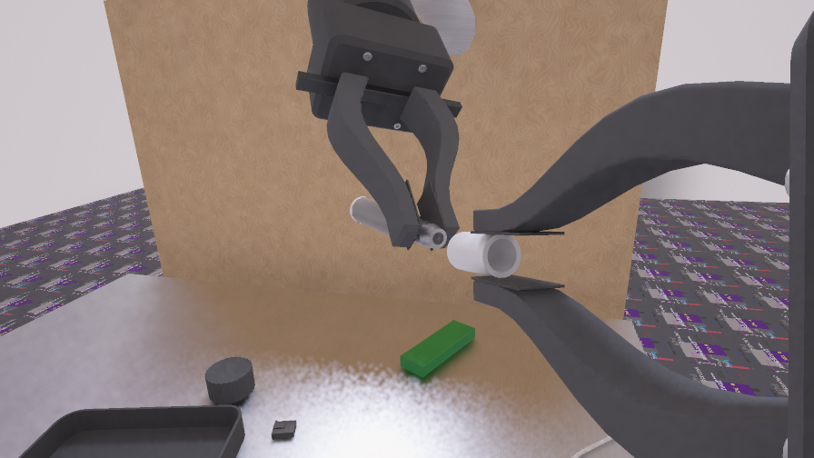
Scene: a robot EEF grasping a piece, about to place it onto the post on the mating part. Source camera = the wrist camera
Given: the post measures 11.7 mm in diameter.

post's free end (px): (438, 238)
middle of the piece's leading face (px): (463, 250)
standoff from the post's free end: 17.4 mm
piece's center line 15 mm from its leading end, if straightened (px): (486, 259)
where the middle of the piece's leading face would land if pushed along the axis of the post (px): (441, 242)

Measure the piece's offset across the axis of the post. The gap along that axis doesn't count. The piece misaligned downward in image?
Yes

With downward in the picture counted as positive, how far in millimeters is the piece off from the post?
+1.0 mm

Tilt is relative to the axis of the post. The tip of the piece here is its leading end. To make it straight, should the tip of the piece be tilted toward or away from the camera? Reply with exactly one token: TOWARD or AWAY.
TOWARD

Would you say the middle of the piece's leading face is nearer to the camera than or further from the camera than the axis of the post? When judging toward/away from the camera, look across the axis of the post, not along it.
further

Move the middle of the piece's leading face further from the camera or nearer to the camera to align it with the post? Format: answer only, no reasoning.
nearer

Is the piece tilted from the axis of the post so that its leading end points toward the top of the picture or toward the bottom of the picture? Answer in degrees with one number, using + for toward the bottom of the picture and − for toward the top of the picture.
7
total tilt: 12°
